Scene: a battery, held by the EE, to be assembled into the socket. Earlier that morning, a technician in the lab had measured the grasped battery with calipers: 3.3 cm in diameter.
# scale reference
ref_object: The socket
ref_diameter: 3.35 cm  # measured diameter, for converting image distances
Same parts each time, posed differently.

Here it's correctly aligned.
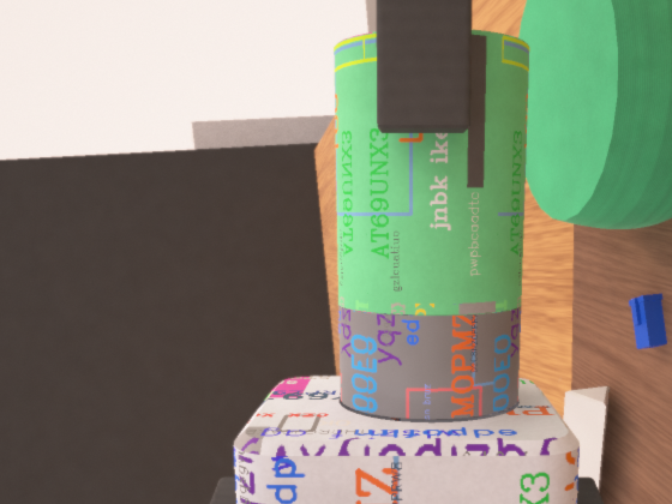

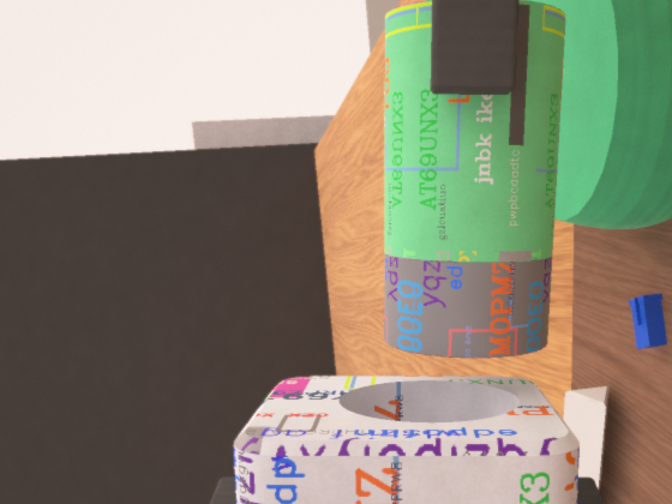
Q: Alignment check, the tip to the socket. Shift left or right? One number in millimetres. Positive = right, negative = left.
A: -7
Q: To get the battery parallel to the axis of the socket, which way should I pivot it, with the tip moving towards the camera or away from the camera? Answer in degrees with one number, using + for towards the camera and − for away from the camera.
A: 2
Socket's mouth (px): (428, 399)
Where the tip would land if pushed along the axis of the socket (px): (464, 381)

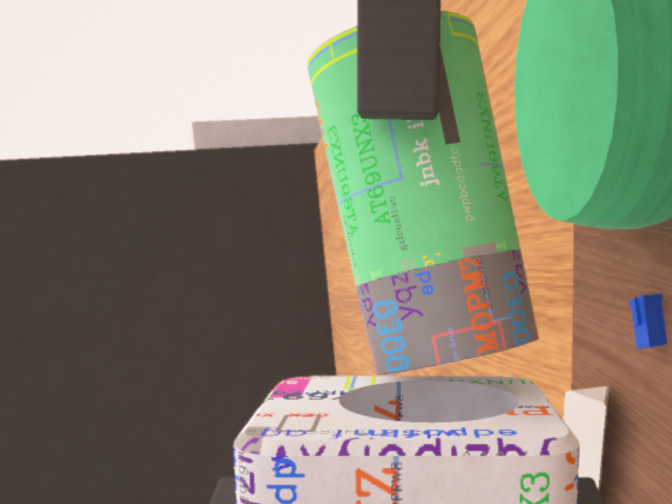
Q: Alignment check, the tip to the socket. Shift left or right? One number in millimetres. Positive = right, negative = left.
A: -5
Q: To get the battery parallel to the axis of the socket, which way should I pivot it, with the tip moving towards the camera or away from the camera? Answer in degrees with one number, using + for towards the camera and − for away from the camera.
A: -7
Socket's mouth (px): (428, 399)
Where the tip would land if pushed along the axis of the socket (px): (456, 386)

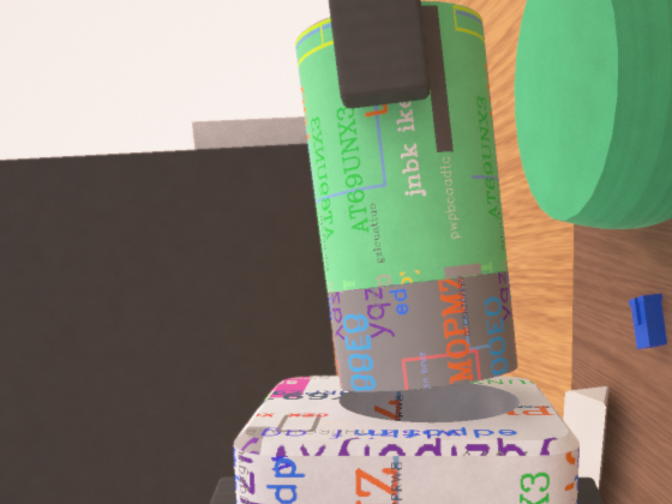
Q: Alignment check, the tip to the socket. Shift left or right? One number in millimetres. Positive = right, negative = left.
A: 0
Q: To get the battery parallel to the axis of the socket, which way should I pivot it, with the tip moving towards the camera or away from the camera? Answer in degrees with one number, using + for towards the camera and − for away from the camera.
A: -5
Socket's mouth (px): (428, 399)
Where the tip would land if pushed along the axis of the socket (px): (428, 399)

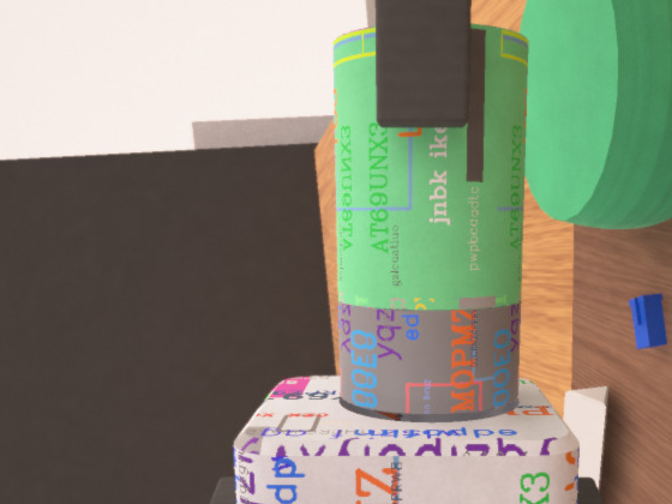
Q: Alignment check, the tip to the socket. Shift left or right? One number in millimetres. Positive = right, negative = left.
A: 0
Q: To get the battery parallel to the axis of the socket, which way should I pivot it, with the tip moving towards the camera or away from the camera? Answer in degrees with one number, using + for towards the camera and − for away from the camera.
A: 0
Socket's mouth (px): (428, 399)
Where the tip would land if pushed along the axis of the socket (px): (428, 399)

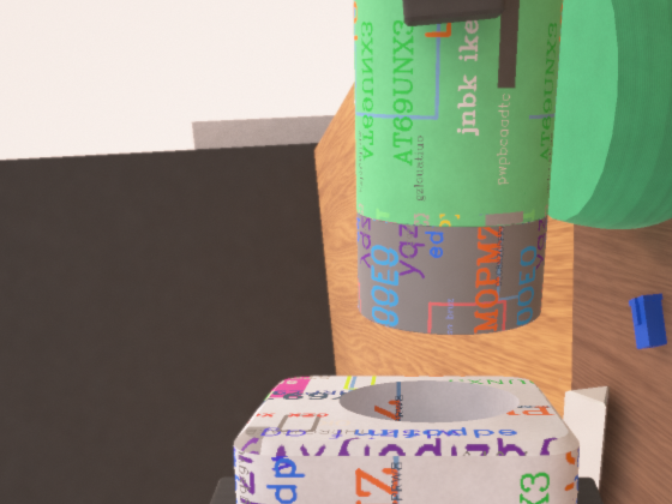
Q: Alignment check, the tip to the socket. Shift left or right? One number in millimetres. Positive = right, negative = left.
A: -4
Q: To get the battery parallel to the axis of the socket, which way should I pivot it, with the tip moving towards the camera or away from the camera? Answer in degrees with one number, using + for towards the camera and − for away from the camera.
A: 9
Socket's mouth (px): (428, 399)
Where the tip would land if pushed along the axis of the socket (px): (448, 399)

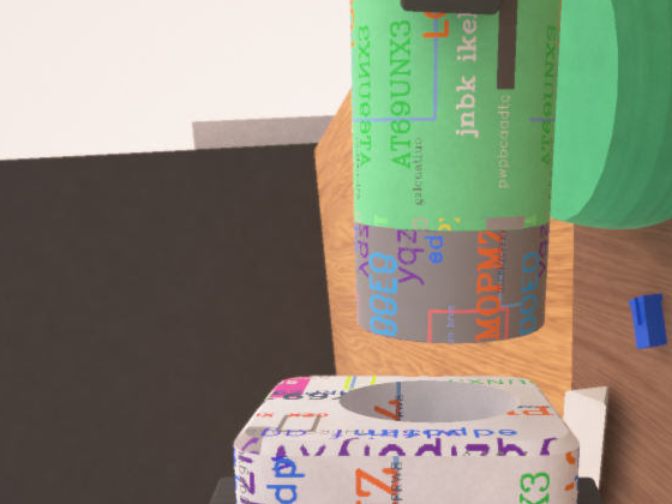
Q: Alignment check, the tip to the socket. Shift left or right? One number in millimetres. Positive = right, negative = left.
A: -4
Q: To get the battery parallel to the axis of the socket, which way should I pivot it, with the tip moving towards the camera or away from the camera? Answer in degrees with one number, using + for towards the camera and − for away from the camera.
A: 5
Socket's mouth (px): (428, 399)
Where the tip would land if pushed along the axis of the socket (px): (448, 404)
